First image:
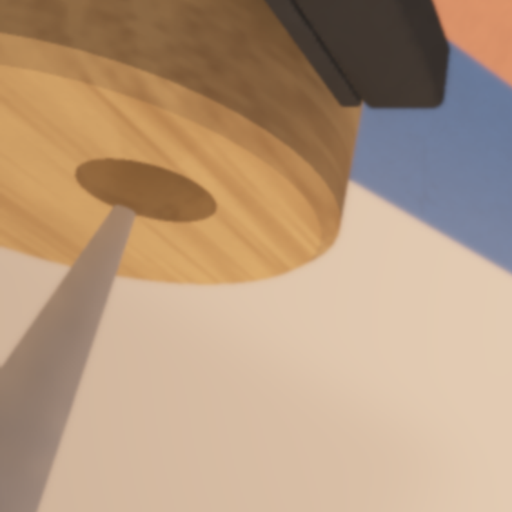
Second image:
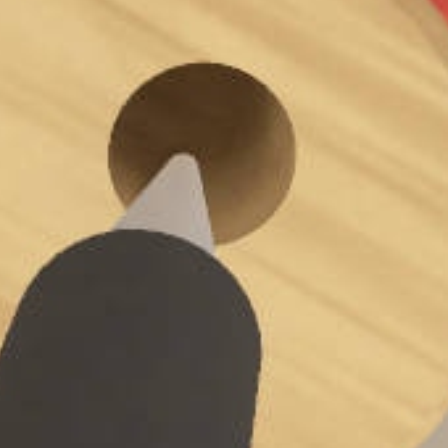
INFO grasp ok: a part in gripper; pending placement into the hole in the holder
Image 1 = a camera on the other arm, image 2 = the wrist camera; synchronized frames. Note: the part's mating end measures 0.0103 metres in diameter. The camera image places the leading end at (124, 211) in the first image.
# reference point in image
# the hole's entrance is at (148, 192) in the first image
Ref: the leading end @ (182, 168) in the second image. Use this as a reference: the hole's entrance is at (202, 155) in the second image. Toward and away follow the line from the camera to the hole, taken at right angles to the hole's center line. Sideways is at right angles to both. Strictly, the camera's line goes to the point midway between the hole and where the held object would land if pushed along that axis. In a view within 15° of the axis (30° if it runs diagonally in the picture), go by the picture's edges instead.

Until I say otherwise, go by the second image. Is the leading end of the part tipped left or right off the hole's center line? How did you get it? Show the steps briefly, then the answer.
Leading end at (182, 168)
50 mm back along its center line: (119, 415)
If it were straight, that would be at (249, 359)
The difference has a component of 129.3 px left
At about 20.01 px/mm, that's 129.3 / 20.01 = 6.5 mm
Its back end leans asin(6.5 / 50) = 7° that way, so its leading end points right
So: Right
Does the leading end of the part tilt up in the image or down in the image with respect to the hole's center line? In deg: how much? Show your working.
Leading end at (182, 168)
50 mm back along its center line: (119, 415)
If it were straight, that would be at (249, 359)
The difference has a component of 58.3 px down in the image
At about 19.31 px/mm, that's 58.3 / 19.31 = 3.0 mm
Its back end leans asin(3.0 / 50) = 3° that way, so its leading end points up in the image
So: 3° up
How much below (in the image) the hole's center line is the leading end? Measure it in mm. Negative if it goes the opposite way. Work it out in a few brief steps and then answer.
Leading end at (182, 168), hole at (202, 155)
Gap along the axis ≈ 2.9 mm
Pushed straight in, it lands at (180, 160)
Its miss has a component of 4.7 px down in the image
Scale that way ≈ 14.39 px/mm
Offset = 4.7 / 14.39 = 0.3 mm
So: +0.3
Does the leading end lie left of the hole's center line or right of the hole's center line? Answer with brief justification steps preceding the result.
Leading end at (182, 168), hole at (202, 155)
Gap along the axis ≈ 2.9 mm
Pushed straight in, it lands at (180, 160)
Its miss has a component of 22.1 px left
Scale that way ≈ 14.64 px/mm
Offset = 22.1 / 14.64 = 1.5 mm
So: Left
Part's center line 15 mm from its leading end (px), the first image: (59, 340)
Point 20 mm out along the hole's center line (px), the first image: (98, 369)
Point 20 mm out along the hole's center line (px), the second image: (226, 216)
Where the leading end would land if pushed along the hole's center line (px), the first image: (131, 186)
